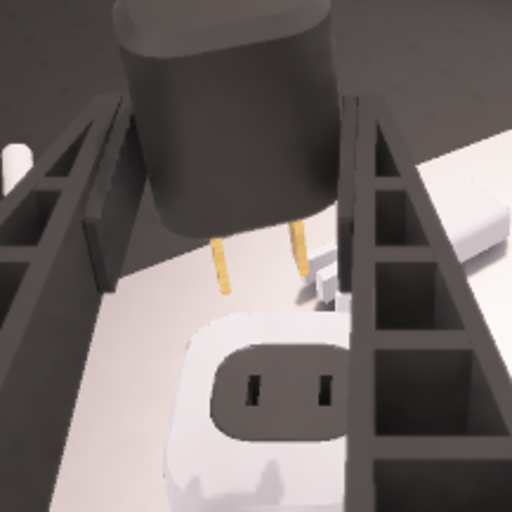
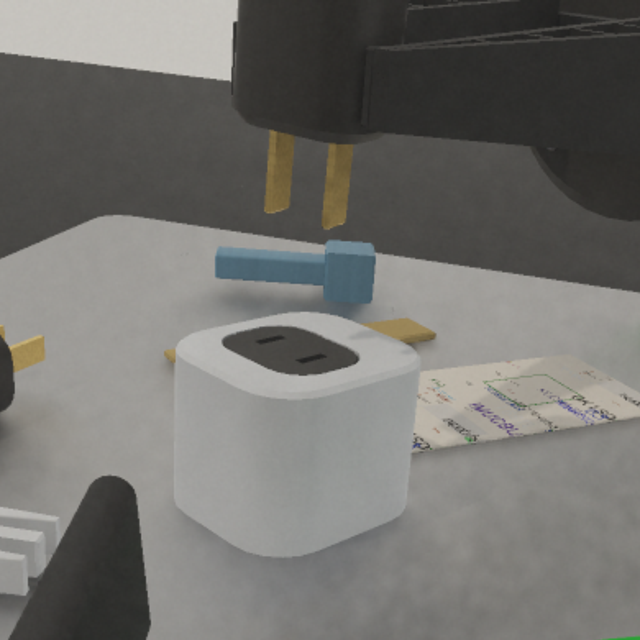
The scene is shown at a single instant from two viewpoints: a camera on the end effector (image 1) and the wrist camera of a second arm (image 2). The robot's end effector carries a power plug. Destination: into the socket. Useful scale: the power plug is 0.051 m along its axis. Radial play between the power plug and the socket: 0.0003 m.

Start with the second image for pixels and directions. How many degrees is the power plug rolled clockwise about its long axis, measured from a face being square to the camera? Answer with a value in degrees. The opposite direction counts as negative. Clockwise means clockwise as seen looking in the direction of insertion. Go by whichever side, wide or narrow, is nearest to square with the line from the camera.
31

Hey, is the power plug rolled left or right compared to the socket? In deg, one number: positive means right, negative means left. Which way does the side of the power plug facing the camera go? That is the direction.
16

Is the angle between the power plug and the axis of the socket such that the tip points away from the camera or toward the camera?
Away

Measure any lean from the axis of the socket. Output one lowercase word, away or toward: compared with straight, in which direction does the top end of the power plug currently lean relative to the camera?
toward

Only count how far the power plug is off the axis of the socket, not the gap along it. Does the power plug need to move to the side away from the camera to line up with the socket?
Yes

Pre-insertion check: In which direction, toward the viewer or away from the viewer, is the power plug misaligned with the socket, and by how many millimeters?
Toward the viewer, 3 mm

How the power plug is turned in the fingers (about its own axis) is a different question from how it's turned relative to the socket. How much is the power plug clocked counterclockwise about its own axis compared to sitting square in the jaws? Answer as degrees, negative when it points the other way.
16

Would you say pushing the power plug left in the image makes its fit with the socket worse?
No

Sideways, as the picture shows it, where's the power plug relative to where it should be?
Too far right

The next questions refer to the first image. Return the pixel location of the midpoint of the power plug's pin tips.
(262, 273)

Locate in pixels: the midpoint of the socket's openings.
(289, 390)

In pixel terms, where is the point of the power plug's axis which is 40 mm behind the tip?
(229, 63)

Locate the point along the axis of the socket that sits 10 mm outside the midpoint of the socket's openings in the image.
(286, 352)

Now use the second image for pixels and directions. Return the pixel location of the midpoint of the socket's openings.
(290, 348)

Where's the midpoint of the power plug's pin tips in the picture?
(304, 218)

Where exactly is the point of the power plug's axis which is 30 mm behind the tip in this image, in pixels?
(319, 53)

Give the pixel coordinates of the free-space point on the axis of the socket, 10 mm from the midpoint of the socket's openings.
(293, 301)

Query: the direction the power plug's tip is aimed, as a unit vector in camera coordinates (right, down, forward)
[-0.12, 0.89, 0.44]

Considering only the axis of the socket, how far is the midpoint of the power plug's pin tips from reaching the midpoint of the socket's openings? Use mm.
27 mm

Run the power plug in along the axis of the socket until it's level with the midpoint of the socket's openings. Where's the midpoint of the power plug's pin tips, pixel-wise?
(296, 354)

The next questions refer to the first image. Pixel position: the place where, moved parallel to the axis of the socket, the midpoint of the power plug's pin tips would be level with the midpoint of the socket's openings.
(273, 386)

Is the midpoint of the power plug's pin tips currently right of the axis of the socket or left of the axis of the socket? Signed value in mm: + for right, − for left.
-3

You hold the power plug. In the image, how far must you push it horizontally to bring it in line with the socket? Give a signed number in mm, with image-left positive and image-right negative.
-3 mm
